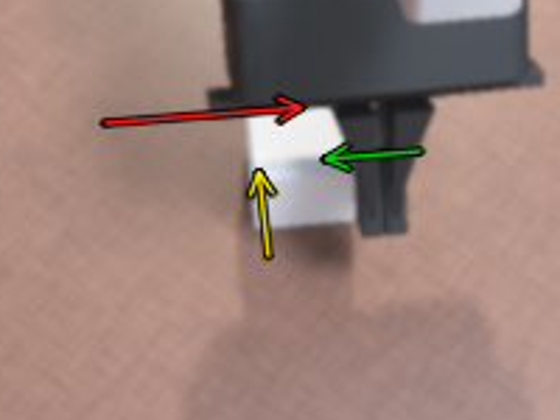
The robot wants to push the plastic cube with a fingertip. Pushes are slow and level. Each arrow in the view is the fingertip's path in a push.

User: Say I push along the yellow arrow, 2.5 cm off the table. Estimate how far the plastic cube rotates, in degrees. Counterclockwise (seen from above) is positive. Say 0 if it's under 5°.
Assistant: -47
